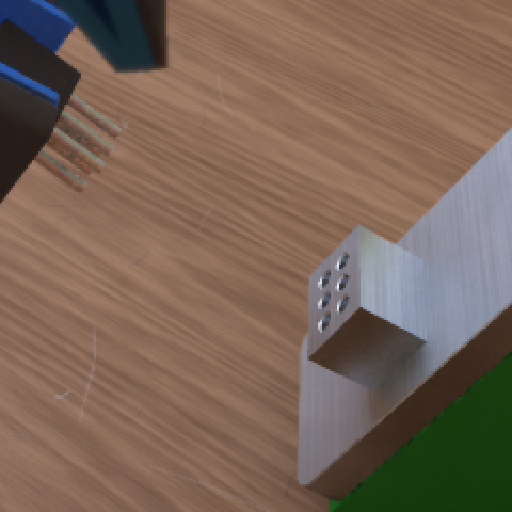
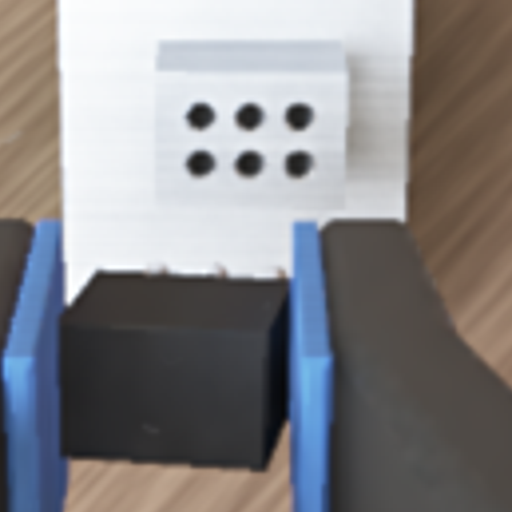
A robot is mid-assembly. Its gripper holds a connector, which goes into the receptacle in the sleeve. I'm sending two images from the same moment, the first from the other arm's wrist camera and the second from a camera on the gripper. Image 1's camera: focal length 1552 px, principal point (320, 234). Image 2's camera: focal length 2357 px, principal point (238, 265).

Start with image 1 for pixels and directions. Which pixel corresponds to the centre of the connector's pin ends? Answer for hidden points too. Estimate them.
(100, 160)

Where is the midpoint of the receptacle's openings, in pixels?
(333, 291)

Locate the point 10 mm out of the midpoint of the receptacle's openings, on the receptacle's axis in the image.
(284, 265)

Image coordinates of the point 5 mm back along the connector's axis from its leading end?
(75, 141)

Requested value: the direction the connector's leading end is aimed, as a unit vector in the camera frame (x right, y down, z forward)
[0.77, 0.58, 0.28]

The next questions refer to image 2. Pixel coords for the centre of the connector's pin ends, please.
(216, 302)

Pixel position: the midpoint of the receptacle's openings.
(250, 141)

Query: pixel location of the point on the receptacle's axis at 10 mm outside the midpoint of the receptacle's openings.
(250, 171)

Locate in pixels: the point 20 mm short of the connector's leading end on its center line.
(171, 378)

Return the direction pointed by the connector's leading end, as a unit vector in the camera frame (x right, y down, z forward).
[0.17, -0.28, 0.95]

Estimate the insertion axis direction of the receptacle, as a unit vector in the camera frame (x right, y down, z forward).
[0.00, -0.34, 0.94]

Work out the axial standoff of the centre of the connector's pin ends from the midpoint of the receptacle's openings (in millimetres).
44.4 mm

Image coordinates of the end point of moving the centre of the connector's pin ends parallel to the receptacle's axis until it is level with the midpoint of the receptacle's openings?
(220, 148)

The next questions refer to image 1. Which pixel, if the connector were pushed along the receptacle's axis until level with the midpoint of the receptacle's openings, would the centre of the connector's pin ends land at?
(330, 281)

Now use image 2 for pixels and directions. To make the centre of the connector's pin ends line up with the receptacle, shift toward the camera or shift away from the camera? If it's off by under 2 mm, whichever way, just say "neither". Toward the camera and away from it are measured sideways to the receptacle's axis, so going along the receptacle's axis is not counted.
neither

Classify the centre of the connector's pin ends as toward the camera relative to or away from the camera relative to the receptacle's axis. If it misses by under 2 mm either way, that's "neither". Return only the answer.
neither

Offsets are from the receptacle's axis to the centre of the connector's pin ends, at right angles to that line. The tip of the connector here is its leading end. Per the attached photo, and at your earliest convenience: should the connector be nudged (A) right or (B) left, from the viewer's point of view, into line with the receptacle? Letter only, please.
A

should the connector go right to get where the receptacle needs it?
yes

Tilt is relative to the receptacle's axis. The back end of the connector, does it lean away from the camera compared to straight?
No

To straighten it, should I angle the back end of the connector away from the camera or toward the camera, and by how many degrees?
Away from the camera, 3.5 degrees

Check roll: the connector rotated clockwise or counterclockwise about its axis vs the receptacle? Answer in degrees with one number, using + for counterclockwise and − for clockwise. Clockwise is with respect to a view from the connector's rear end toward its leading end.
0.3

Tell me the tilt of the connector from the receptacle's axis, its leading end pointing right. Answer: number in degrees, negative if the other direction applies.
9.6
